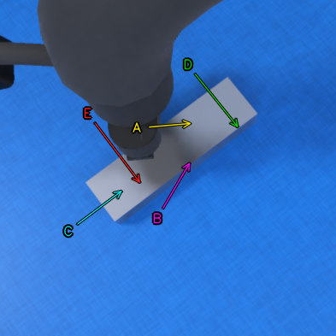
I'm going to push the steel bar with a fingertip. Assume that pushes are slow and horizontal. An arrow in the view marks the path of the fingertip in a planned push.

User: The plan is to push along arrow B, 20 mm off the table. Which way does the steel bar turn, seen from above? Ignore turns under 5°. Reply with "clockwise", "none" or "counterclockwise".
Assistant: none
